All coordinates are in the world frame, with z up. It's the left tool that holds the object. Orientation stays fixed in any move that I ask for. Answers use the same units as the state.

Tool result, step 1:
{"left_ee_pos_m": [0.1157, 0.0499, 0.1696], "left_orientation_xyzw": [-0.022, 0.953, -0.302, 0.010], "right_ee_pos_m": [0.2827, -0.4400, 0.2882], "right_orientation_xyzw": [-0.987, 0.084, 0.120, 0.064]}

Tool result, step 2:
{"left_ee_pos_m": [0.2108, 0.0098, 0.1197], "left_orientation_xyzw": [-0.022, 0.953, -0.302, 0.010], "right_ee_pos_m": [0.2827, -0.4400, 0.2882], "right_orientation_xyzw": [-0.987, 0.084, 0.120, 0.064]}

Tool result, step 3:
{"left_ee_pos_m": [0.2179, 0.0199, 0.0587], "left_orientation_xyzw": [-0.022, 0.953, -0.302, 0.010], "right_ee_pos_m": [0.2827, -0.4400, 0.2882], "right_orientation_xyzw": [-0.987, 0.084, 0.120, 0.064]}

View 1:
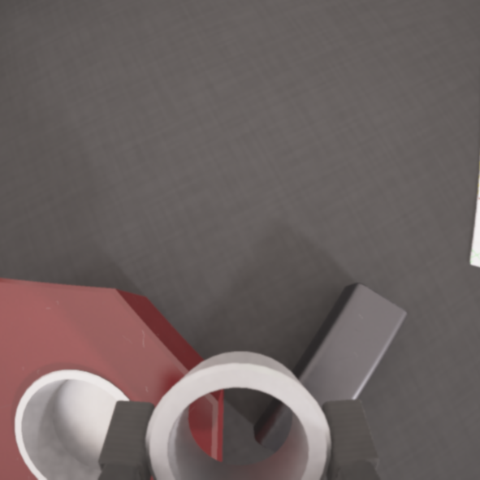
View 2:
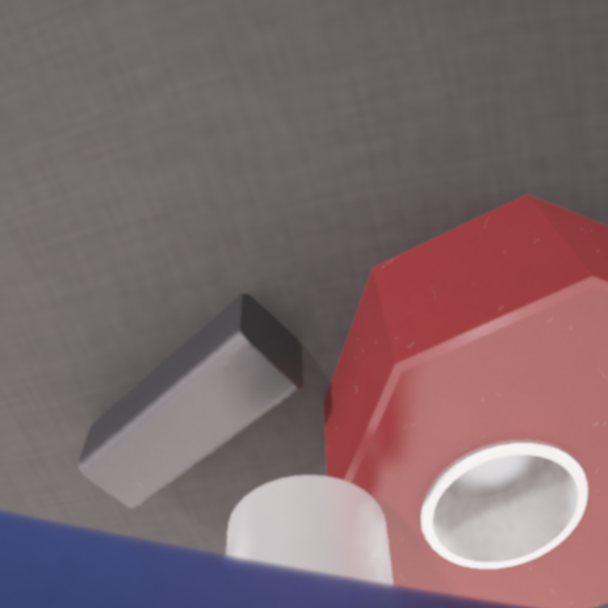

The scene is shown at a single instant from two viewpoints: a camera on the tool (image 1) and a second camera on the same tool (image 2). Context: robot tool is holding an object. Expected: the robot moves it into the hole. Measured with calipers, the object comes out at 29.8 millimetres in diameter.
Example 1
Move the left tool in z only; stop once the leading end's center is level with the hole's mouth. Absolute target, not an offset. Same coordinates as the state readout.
[0.2179, 0.0199, 0.0528]
